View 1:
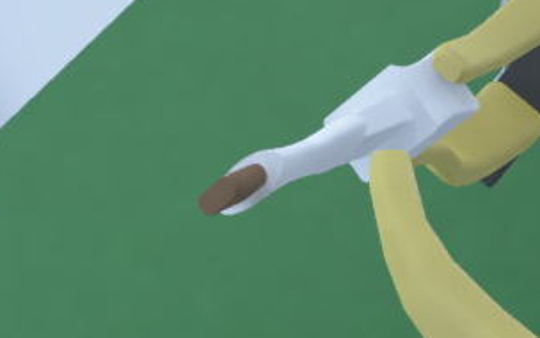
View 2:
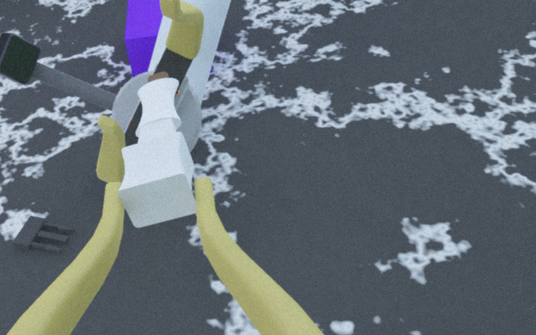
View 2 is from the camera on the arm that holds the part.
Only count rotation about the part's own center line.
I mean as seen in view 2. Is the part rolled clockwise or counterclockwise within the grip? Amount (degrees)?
15° counterclockwise
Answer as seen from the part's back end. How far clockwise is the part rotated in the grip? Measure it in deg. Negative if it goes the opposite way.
-15
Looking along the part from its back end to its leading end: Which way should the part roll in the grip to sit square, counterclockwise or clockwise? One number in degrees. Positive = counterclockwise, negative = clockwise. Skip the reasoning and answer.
-15
